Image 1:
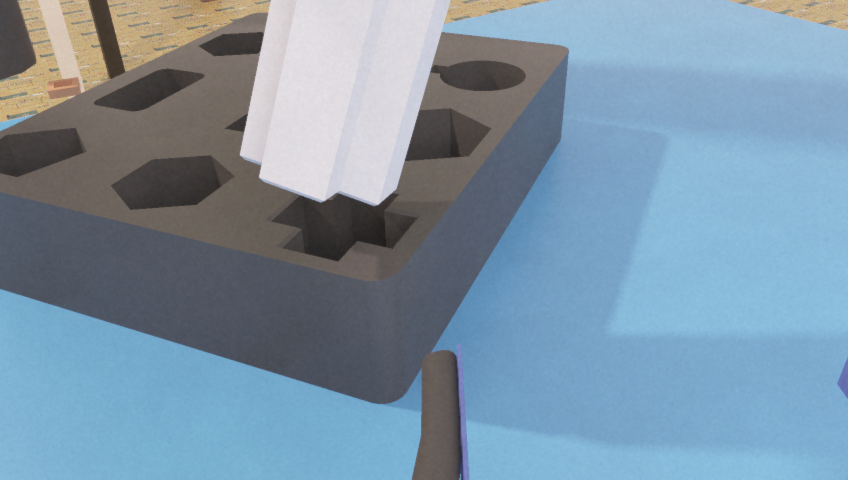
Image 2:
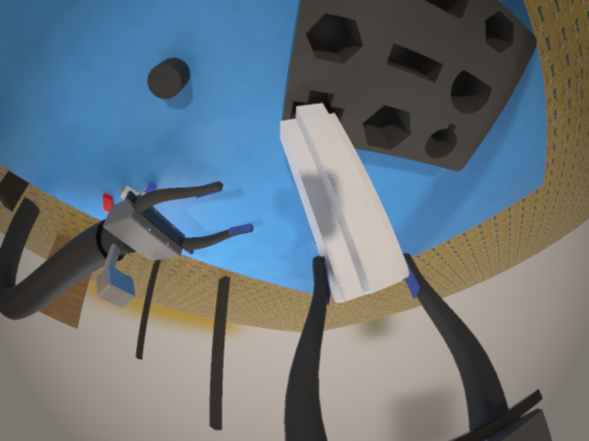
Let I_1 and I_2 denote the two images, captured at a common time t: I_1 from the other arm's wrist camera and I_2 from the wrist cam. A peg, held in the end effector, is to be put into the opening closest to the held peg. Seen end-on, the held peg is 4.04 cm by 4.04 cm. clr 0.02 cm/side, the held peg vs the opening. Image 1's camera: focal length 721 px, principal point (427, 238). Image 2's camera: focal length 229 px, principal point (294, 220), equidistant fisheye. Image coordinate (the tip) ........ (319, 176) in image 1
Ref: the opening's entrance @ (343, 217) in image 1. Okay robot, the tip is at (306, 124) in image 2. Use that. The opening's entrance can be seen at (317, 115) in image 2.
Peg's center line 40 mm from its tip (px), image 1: (354, 33)
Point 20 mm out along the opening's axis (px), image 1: (337, 157)
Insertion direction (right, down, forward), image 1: [0.02, 0.84, 0.55]
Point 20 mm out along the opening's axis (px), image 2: (319, 127)
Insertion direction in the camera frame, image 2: [-0.01, -0.81, 0.58]
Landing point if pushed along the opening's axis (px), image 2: (305, 113)
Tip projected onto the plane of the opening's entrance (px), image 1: (326, 233)
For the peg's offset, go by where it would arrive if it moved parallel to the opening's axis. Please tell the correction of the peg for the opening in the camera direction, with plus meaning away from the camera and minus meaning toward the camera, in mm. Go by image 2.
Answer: +3.5 mm
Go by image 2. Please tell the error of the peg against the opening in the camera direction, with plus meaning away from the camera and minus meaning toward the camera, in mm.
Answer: -3.5 mm
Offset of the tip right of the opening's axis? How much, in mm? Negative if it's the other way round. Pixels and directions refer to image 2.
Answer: -9.1
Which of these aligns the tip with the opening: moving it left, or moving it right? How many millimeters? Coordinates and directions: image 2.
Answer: Right, 9.1 mm
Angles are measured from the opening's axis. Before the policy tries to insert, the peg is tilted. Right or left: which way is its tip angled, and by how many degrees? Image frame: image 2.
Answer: Left, 13 degrees
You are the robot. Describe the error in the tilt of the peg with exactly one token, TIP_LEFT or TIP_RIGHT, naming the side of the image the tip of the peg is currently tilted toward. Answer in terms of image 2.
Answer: TIP_LEFT
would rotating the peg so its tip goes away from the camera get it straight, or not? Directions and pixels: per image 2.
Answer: yes
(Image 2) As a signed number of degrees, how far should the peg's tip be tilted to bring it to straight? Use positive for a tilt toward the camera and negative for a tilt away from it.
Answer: -17°
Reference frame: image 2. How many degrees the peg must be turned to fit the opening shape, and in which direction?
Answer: 8° clockwise
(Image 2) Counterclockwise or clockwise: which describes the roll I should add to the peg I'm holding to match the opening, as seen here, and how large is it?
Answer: Clockwise, 8°.
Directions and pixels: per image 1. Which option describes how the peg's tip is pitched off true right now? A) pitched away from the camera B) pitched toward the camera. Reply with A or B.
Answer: B
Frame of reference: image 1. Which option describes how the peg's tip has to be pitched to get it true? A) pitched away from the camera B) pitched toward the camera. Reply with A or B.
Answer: A
